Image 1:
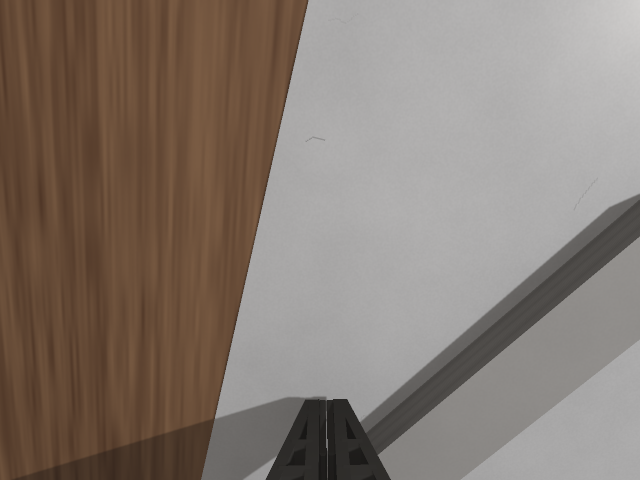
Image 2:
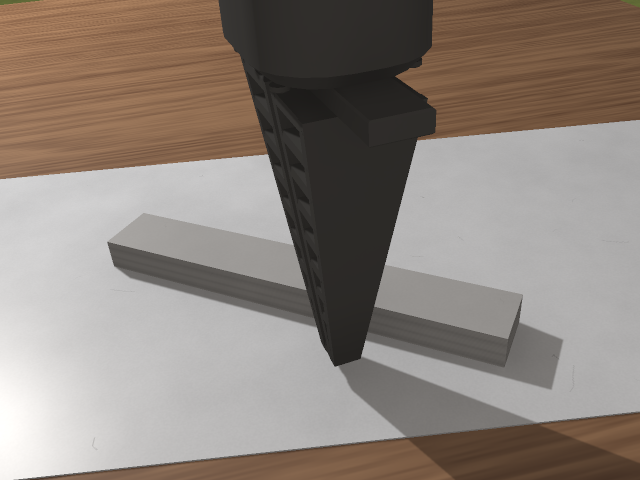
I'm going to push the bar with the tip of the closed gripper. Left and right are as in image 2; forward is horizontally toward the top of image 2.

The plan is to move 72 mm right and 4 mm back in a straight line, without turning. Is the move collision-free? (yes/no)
no
